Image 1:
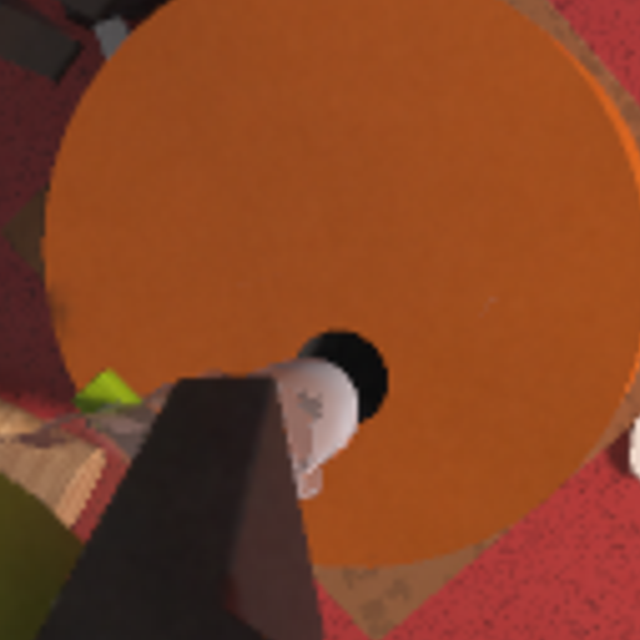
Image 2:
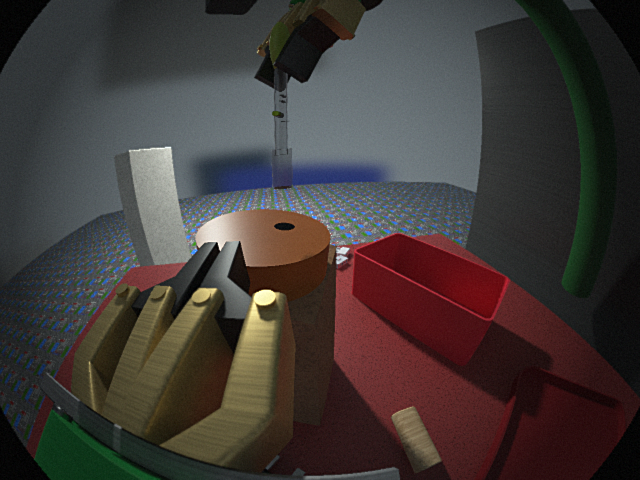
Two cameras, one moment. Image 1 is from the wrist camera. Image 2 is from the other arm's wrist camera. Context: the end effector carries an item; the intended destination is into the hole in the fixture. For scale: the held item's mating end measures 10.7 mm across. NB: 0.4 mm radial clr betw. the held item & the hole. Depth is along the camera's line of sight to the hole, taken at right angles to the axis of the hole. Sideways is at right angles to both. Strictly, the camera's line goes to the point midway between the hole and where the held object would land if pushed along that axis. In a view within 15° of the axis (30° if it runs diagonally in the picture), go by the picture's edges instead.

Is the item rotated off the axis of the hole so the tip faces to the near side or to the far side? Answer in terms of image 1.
Far side
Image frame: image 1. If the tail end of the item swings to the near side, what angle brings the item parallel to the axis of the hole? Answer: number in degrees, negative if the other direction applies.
-6
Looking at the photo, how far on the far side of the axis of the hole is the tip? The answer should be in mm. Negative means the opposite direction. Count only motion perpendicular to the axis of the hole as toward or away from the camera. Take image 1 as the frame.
-3
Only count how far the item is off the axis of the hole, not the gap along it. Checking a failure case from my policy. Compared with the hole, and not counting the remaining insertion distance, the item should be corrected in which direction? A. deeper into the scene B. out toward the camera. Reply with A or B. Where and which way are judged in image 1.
A
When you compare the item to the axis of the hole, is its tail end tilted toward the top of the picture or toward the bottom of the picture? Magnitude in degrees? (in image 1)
0°
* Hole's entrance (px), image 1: [340, 378]
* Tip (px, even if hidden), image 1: [307, 408]
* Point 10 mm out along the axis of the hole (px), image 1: [312, 392]
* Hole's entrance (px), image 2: [284, 226]
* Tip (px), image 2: [282, 187]
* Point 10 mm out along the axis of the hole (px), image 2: [285, 209]
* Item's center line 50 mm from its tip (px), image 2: [280, 94]
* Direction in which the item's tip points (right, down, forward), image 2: [0.00, 0.92, 0.39]
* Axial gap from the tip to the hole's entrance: 21 mm
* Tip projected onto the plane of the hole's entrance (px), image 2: [281, 224]
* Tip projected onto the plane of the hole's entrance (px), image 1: [366, 377]
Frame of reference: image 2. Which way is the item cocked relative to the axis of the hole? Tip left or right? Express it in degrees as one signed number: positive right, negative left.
5
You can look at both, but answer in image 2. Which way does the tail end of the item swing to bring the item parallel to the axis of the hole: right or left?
Right
